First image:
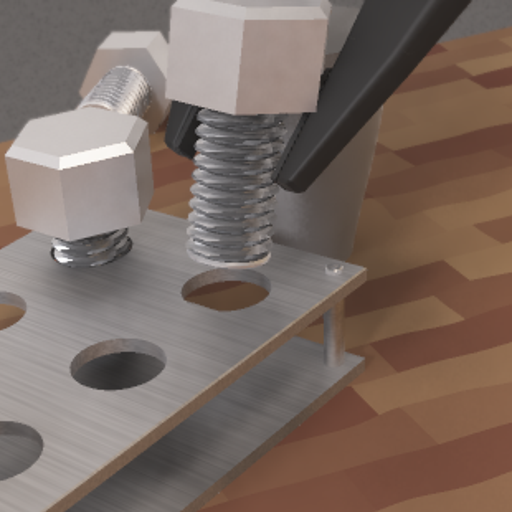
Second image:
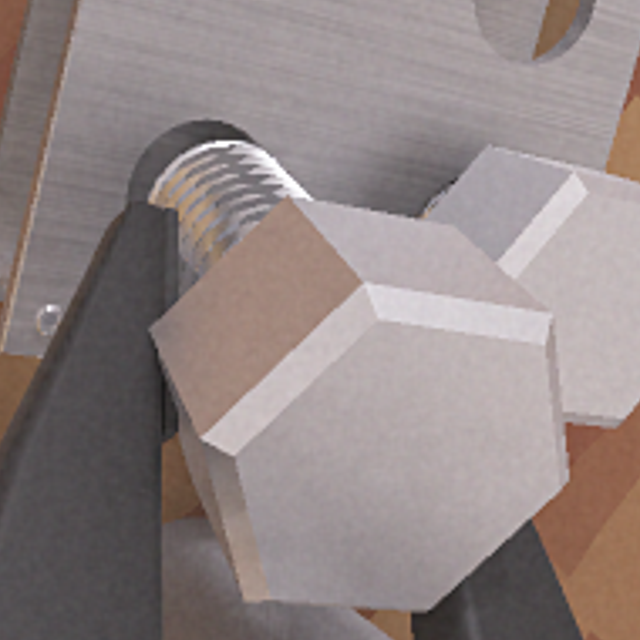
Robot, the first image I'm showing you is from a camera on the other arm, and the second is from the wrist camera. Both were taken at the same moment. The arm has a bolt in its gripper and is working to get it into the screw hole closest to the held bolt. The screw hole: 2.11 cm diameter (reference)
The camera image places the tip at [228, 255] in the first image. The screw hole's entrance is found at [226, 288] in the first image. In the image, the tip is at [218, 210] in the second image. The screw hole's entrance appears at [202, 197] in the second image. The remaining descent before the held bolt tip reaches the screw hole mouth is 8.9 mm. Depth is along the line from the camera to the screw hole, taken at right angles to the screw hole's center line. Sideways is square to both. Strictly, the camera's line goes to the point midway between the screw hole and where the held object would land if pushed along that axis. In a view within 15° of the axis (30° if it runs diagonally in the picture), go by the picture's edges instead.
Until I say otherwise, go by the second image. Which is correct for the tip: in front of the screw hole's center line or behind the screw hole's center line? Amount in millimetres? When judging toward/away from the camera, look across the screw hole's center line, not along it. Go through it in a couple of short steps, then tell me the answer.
The second image: tip at [218, 210], screw hole at [202, 197]
The first image: tip at [228, 255], screw hole at [226, 288]
Let g be the gap along the axis, d the offset away from the second image's camera, and s the offset downward in the second image
s ≈ 0.3 mm
In the second image it looks 2.7 mm out along the axis: 0.42 g + 0.91 d = 2.7
In the first image it looks 7.5 mm out along the axis: 0.88 g + 0.4 d + 0.25 s = 7.5
Solving: g = 9.0 mm, d = -1.2 mm
=> 1.2 mm in front
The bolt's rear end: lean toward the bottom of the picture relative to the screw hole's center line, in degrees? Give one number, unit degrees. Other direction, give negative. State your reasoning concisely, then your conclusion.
Tip at [218, 210]
50 mm back along its center line: [379, 437]
If it were straight, that would be at [434, 341]
The difference has a component of 110.6 px toward the bottom of the picture
At about 11.5 px/mm, that's 110.6 / 11.5 = 9.6 mm
Its rear end leans asin(9.6 / 50) = 11° that way, so its tip points toward the top of the picture
=> 11
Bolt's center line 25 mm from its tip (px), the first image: [239, 145]
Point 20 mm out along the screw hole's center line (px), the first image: [221, 209]
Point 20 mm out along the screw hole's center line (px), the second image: [263, 234]
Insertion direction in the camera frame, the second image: [-0.35, -0.20, 0.92]
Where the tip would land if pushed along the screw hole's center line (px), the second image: [193, 195]
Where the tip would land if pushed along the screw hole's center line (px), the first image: [230, 290]
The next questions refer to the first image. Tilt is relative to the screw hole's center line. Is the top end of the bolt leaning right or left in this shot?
Right.
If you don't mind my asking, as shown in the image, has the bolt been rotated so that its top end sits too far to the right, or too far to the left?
Its top end sits 9° too far to the right.
